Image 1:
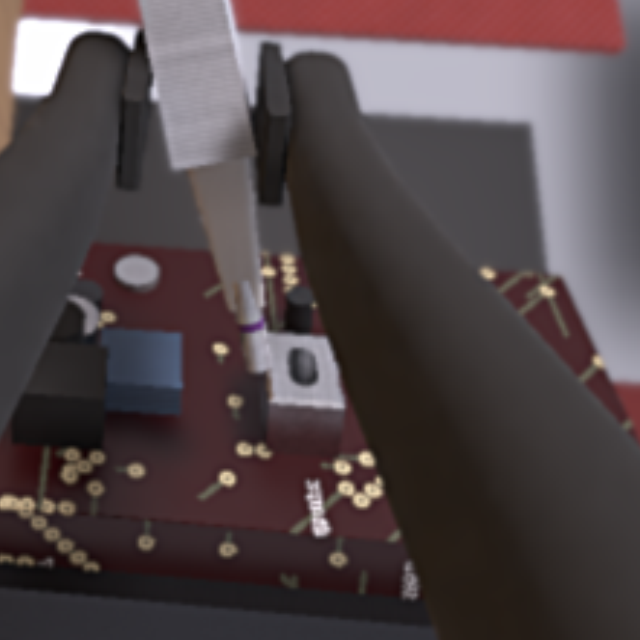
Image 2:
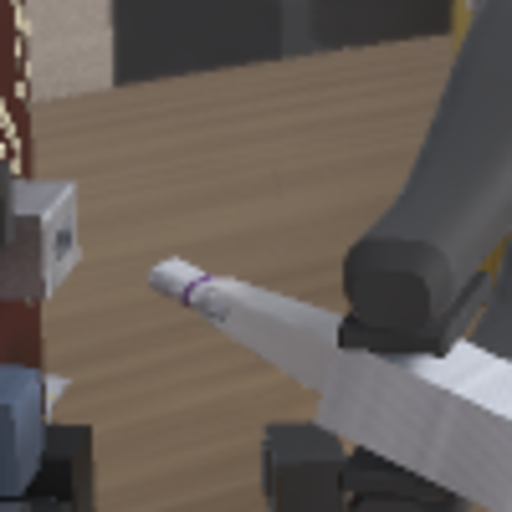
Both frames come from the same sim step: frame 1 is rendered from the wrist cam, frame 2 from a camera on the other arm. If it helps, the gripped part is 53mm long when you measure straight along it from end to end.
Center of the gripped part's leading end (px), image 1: (258, 363)
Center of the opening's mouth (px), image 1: (302, 366)
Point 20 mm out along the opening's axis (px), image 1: (317, 212)
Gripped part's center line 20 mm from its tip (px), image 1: (219, 168)
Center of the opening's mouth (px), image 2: (63, 240)
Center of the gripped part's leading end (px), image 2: (162, 273)
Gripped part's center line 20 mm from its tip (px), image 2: (338, 357)
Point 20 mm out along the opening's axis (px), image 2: (279, 249)
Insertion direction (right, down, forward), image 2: [-0.99, -0.06, 0.13]
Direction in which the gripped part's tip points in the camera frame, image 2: [-0.84, -0.42, 0.34]
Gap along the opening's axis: 7.3 mm
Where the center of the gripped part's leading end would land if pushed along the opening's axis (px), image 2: (88, 270)
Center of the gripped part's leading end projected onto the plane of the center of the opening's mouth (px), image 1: (254, 420)
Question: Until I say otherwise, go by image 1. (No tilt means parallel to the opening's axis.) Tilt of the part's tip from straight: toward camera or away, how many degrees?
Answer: Toward, 20°
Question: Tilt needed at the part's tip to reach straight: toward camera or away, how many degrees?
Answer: Away, 20°
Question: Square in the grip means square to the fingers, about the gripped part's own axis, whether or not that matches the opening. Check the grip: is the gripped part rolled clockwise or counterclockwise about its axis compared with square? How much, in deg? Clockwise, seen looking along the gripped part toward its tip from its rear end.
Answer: 3° clockwise
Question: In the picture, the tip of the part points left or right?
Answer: right
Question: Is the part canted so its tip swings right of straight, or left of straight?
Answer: Right
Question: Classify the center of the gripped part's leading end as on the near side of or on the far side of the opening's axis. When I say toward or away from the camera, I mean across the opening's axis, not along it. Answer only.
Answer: Near side
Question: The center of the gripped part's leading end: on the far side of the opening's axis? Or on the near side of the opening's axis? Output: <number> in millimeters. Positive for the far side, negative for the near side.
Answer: -9.2
